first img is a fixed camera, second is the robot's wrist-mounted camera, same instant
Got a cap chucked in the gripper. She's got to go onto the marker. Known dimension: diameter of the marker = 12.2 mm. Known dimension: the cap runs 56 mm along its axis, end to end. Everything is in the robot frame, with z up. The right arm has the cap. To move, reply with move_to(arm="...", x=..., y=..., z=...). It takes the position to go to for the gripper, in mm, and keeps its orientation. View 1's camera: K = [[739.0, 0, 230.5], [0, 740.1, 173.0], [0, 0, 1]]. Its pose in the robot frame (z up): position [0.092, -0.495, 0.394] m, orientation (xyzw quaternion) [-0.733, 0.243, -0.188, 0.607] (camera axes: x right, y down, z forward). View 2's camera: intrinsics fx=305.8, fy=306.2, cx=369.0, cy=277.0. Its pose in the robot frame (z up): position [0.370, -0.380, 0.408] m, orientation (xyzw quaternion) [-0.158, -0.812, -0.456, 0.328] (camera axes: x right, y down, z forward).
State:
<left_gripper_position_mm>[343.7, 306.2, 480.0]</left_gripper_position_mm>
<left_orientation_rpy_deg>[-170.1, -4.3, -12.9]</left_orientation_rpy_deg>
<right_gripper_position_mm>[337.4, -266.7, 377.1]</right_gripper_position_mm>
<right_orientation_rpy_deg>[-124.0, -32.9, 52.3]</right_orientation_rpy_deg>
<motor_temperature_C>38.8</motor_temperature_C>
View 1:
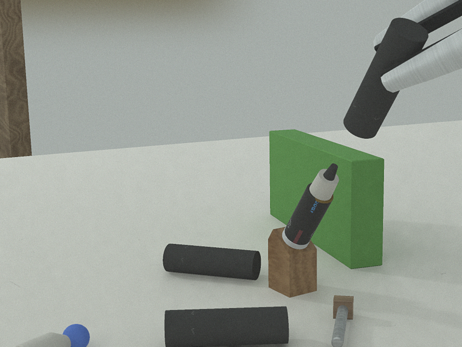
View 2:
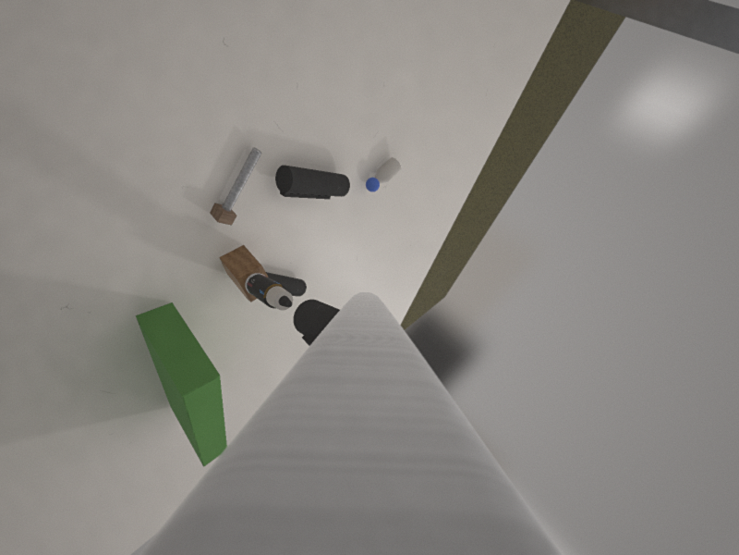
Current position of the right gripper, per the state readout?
[337.4, -266.7, 377.1]
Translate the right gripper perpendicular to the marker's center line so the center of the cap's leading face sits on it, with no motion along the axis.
move_to(arm="right", x=336.8, y=-265.4, z=378.0)
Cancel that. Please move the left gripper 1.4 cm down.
move_to(arm="left", x=343.7, y=306.2, z=466.0)
